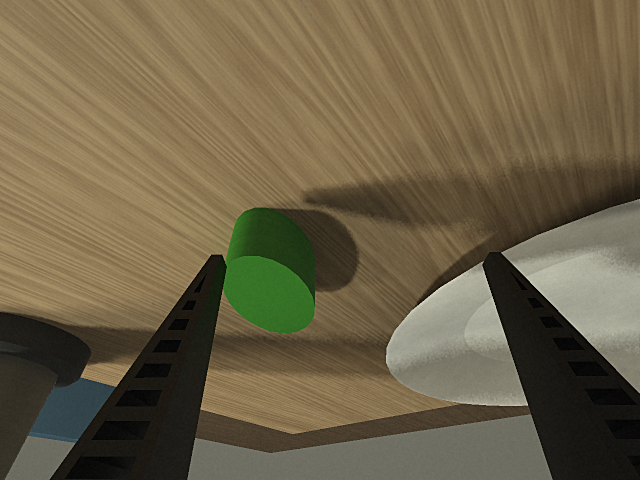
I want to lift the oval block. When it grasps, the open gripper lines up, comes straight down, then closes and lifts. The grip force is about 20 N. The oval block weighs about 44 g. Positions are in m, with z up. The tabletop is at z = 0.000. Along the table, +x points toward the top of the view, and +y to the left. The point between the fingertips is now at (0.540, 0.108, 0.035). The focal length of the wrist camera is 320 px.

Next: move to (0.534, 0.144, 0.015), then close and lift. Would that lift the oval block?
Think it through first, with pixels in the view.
Open fingertips: (146, 229) and (368, 227)
Their height above the table: 0.015 m
Way in: clear.
The fingers overlap it by 0.012 m from their tips.
They only catch its edge, so the first finger pushes it aside.
Answer: No.
